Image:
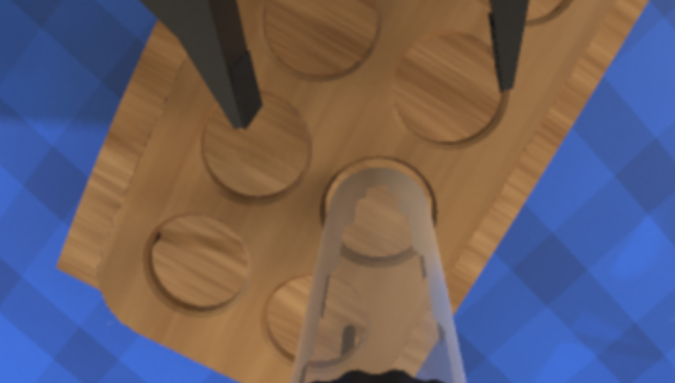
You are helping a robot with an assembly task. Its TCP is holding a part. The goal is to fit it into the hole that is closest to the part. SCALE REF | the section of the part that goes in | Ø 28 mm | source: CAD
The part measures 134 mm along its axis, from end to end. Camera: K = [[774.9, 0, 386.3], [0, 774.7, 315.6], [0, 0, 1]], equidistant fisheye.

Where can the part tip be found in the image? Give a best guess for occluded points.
[378, 216]
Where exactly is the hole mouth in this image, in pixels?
[378, 213]
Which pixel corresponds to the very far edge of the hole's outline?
[377, 263]
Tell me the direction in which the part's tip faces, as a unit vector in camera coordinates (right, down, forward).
[-0.01, -0.41, 0.91]
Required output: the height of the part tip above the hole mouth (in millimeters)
0.2 mm
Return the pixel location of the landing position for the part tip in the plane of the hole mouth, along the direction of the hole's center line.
[378, 215]
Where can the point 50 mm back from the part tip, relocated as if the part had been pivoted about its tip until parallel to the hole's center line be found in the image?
[377, 284]
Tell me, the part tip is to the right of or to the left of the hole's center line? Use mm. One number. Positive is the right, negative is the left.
0.0
